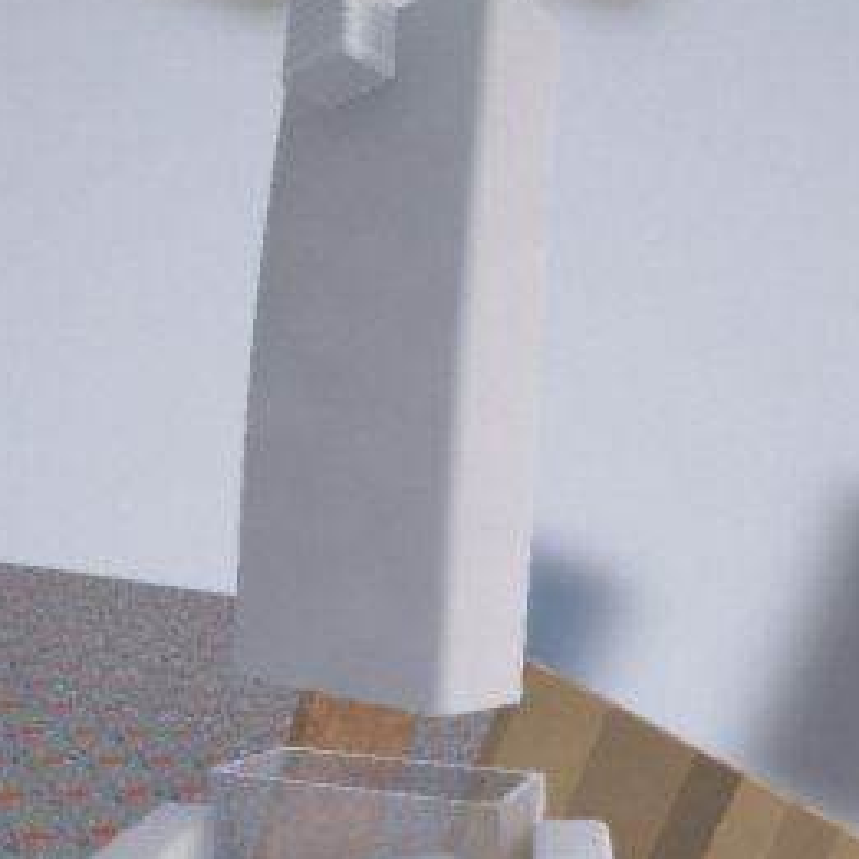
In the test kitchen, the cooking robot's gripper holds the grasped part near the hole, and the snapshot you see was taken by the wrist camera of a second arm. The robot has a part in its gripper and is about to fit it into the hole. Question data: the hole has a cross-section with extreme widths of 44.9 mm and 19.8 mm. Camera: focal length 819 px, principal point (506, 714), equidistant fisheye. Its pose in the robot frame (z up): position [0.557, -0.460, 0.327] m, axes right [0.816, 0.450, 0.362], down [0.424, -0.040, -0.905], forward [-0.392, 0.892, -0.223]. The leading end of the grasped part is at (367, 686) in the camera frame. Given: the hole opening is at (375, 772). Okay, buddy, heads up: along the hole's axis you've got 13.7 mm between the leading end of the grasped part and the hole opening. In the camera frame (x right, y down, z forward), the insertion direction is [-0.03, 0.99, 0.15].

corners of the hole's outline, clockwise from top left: (219, 769), (287, 748), (534, 774), (494, 804)
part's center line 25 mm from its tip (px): (375, 515)
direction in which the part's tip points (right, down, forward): [-0.06, 0.98, 0.19]
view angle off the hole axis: 77°
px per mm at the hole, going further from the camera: 1.4
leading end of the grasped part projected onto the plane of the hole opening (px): (367, 776)
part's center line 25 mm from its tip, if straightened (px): (371, 515)

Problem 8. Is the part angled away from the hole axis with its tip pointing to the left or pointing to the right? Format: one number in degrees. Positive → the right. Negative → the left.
-1

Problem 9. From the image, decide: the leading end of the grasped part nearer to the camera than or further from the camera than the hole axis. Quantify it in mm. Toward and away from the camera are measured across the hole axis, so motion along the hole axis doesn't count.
Hard to tell from this view: probably between 7 mm nearer and 3 mm further. A closer look or another angle would help.

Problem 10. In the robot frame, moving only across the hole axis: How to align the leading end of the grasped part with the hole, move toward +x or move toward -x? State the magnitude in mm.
1 mm -x

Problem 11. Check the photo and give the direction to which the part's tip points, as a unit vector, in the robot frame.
[0.29, 0.10, -0.95]

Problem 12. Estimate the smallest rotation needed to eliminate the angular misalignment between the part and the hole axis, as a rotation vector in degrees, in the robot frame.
[-1, -3, -1]

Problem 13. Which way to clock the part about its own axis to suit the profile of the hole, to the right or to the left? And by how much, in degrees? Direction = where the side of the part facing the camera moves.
18° right

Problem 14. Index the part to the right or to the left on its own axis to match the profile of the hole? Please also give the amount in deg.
18° right

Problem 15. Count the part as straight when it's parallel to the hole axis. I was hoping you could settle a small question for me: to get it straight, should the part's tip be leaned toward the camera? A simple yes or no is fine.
Yes

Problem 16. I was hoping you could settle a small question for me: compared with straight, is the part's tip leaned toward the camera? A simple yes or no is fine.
No
